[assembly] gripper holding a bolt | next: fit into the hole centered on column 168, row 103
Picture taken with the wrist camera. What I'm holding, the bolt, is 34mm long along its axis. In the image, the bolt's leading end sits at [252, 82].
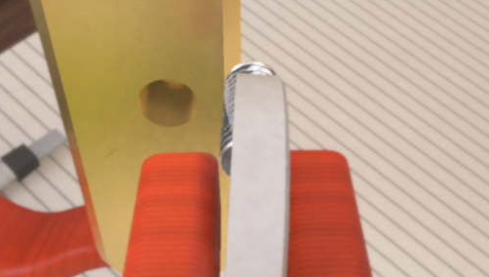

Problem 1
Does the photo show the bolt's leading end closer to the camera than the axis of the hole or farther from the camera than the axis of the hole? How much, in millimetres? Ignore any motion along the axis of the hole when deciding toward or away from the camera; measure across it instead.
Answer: 4 mm closer
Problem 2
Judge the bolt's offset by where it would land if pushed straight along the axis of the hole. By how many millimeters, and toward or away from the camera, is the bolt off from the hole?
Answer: 4 mm toward the camera.
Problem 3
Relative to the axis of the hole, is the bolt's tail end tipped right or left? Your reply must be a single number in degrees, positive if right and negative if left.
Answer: -2.0
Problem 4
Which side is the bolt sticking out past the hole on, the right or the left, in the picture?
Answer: right
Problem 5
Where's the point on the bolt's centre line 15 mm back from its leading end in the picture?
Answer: [250, 182]
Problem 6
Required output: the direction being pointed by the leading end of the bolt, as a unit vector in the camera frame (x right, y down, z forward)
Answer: [0.01, -0.66, 0.75]
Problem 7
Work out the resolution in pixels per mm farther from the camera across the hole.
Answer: 7.0
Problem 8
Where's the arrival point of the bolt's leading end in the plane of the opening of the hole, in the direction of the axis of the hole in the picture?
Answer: [252, 76]
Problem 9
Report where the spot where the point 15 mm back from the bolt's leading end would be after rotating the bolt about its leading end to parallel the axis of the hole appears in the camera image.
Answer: [256, 182]
